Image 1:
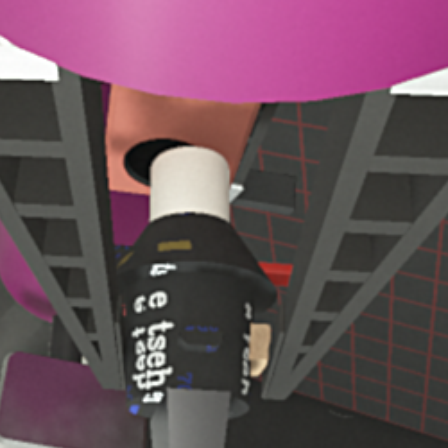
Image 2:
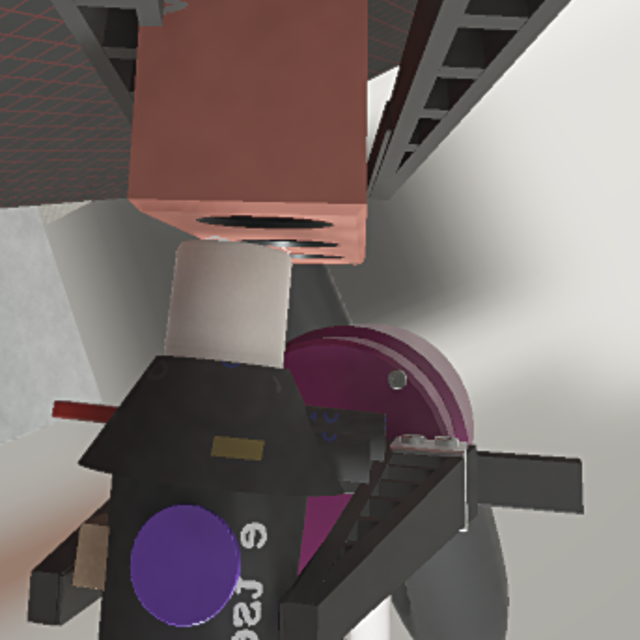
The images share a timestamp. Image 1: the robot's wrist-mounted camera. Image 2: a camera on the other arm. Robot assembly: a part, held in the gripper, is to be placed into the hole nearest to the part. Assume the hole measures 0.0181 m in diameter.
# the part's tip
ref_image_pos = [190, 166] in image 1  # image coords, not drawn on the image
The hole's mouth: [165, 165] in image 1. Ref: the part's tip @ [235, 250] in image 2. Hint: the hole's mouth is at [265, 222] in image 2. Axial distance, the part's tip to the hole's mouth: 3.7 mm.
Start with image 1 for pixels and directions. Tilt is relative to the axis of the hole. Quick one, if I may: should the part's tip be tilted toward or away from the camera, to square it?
Away
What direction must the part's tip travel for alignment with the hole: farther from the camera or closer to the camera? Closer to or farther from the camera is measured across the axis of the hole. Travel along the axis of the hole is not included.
Farther
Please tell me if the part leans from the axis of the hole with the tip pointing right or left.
Left
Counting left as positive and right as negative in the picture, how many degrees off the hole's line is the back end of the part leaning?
-3°
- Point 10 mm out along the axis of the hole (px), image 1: [162, 200]
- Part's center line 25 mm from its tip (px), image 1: [189, 268]
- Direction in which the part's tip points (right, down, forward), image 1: [0.03, -0.94, 0.35]
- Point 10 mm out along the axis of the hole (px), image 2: [262, 293]
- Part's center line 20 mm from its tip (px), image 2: [220, 389]
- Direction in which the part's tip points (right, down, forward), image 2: [0.10, -0.95, 0.31]
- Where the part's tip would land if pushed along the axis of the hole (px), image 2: [236, 225]
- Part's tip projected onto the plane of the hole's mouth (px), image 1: [190, 153]
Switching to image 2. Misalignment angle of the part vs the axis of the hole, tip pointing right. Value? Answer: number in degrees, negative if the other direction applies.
4
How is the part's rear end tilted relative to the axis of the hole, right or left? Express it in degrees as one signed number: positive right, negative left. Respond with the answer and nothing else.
-4
